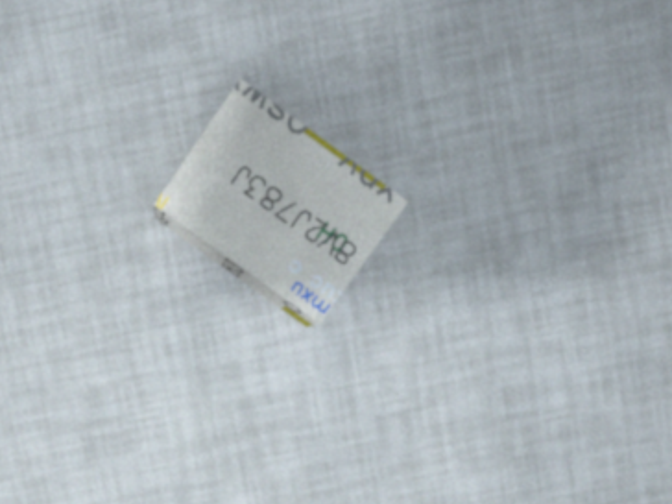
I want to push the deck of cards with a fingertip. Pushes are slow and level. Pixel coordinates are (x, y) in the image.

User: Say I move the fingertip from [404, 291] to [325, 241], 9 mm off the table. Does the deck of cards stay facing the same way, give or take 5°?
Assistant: Yes.
